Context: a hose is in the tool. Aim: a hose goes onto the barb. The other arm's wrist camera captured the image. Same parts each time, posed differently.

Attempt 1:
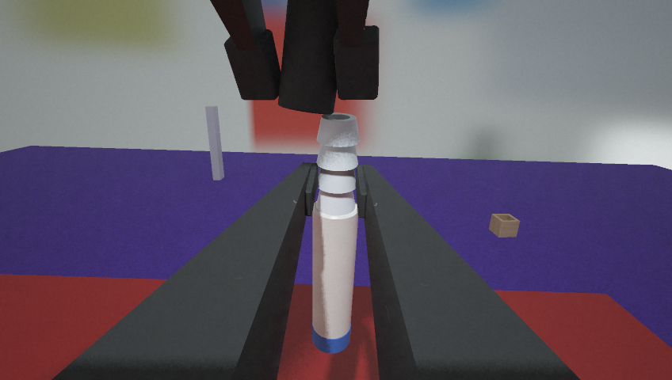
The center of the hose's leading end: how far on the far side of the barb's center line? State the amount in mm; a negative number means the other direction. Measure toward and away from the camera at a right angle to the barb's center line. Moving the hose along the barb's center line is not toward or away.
2
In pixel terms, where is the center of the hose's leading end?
[305, 109]
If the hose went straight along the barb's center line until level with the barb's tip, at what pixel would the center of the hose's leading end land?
[306, 114]
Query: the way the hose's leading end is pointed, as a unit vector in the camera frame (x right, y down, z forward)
[-0.16, 0.93, 0.33]
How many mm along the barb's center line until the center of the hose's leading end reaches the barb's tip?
1 mm

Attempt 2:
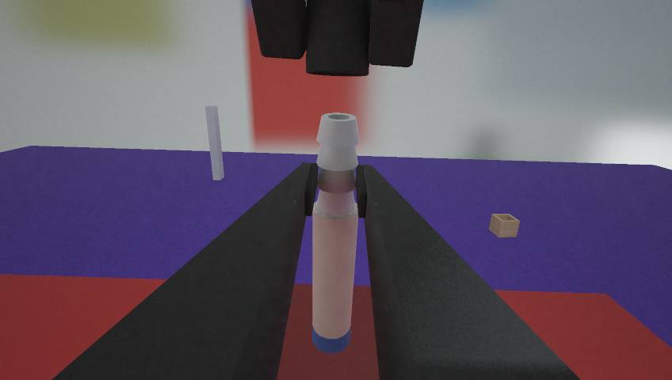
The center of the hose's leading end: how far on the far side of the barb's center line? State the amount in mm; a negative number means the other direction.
-5
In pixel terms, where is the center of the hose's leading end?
[337, 74]
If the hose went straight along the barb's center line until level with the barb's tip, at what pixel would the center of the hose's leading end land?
[335, 121]
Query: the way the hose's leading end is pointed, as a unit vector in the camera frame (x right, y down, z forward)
[-0.03, 0.96, 0.29]
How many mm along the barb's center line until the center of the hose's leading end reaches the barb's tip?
12 mm

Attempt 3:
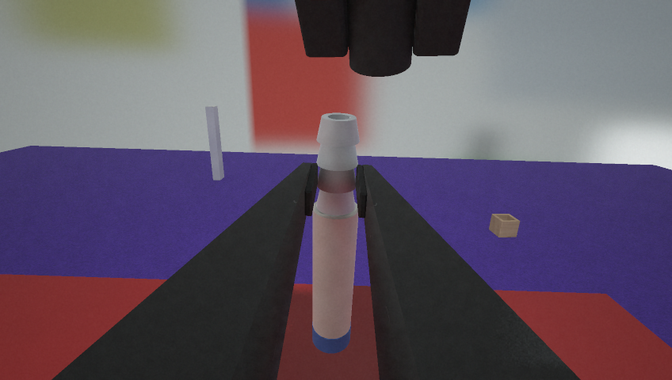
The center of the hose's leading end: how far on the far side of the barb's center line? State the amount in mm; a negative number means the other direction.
-1
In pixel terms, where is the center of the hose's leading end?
[380, 64]
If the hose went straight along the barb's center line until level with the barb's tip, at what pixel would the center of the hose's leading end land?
[375, 119]
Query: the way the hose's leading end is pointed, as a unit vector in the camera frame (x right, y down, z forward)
[0.06, 0.73, 0.68]
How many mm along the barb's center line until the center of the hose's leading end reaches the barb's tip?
14 mm

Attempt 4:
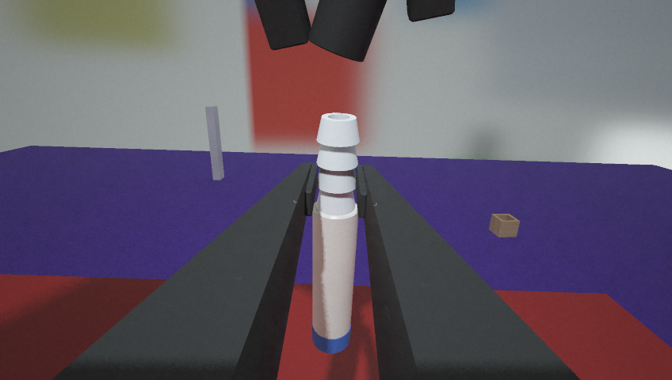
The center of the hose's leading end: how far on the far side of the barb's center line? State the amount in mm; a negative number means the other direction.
3
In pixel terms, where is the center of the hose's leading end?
[336, 50]
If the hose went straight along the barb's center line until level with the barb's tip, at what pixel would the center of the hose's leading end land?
[334, 114]
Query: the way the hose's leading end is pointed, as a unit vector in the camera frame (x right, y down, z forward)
[-0.35, 0.81, 0.47]
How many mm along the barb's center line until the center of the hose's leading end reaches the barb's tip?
17 mm

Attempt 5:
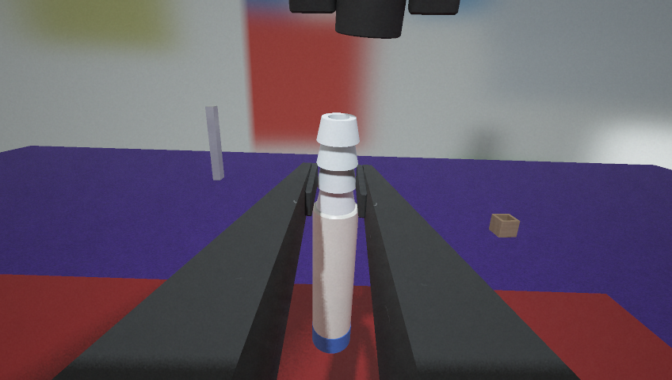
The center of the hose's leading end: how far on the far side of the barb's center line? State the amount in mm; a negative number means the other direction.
-4
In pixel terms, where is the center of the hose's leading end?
[367, 33]
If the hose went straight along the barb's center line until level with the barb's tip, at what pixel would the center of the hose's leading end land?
[361, 121]
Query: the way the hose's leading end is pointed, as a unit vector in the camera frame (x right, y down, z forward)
[-0.07, 0.84, 0.53]
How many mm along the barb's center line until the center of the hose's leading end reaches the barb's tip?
21 mm

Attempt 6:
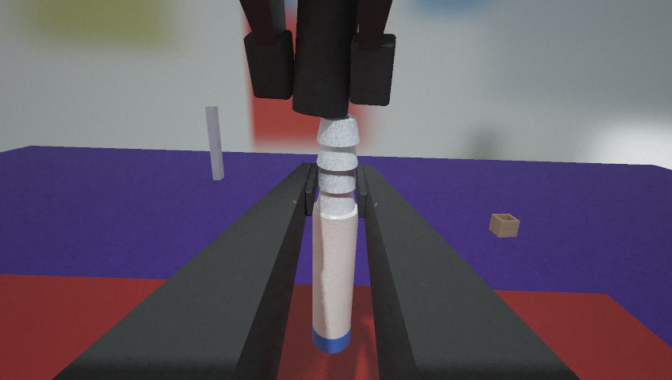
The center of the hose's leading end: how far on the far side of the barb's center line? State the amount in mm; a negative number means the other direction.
1
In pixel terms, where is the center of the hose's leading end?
[320, 112]
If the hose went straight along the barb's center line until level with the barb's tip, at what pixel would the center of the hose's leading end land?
[320, 115]
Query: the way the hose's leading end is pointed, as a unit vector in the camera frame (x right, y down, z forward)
[-0.11, 0.91, 0.39]
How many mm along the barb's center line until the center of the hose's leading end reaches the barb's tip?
1 mm

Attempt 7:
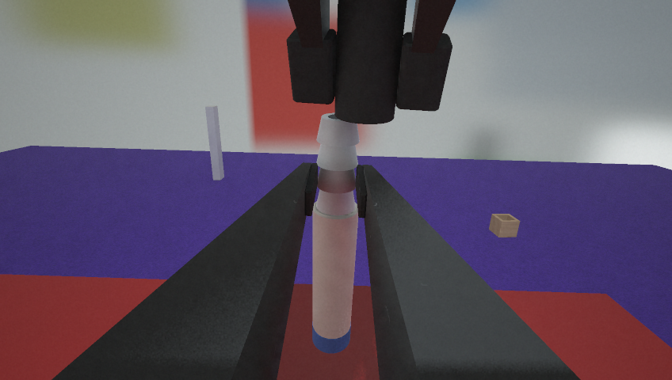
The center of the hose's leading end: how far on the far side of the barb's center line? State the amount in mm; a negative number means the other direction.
-5
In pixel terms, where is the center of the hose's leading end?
[364, 116]
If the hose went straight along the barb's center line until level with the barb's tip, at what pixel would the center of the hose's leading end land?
[363, 122]
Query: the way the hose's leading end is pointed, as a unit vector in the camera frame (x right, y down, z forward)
[-0.04, 0.89, 0.45]
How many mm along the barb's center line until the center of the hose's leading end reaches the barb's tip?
1 mm

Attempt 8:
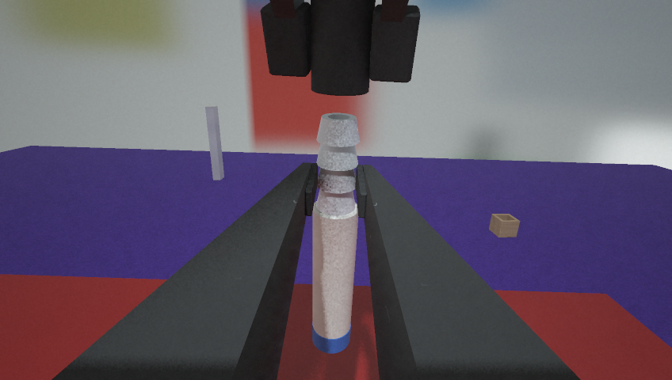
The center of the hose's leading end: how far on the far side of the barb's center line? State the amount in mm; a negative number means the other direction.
0
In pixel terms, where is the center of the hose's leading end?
[339, 90]
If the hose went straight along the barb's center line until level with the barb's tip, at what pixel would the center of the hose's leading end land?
[338, 116]
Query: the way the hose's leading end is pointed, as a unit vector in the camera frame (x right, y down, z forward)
[-0.04, 0.89, 0.45]
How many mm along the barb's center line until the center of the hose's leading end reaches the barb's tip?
7 mm
